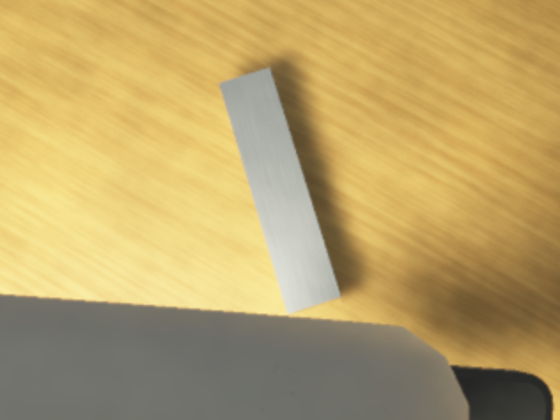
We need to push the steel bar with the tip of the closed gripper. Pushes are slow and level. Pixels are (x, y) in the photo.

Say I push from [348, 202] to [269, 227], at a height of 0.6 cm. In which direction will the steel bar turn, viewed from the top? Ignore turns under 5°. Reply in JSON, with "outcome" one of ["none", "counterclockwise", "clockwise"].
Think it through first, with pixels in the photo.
In the photo, it goes mostly left.
The center of mass is at [280, 190].
The push's line passes below the center of mass.
Pushing left, below the center of mass, turns it clockwise.
Answer: {"outcome": "clockwise"}
